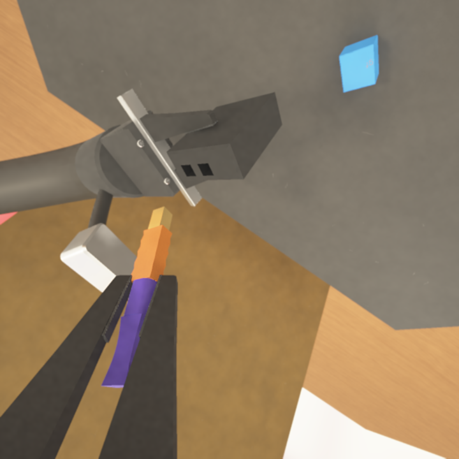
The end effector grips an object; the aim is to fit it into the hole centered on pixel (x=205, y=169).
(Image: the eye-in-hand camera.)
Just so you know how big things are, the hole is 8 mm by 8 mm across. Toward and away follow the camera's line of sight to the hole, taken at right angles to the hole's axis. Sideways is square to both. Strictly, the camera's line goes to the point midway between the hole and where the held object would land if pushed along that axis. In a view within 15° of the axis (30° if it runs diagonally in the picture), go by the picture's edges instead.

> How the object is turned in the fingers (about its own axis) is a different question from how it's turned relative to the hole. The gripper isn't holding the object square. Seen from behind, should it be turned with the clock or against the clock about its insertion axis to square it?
It should be turned with the clock.
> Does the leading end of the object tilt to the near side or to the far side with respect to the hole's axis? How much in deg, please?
16.8° to the far side
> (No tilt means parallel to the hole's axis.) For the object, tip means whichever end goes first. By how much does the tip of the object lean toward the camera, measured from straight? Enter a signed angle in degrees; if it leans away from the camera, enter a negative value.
-16.8°
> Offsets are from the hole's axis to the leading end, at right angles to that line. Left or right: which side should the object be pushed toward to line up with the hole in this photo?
right
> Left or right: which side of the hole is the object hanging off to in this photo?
left
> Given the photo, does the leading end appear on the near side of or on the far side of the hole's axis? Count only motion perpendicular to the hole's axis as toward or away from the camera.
Far side
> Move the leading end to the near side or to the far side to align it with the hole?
Near side
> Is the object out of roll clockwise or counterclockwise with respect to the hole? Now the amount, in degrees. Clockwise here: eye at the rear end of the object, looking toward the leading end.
Unclear from this view: probably between 23.0° clockwise and 6.0° counterclockwise. A closer look or another angle would help.
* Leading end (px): (163, 212)
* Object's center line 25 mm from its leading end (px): (153, 253)
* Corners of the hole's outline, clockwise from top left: (197, 164), (208, 163), (213, 175), (203, 175)
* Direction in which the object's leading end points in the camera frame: [0.02, -0.78, 0.62]
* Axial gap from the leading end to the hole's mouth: 31.3 mm
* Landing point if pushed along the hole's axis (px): (195, 176)
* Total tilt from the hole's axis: 26.6°
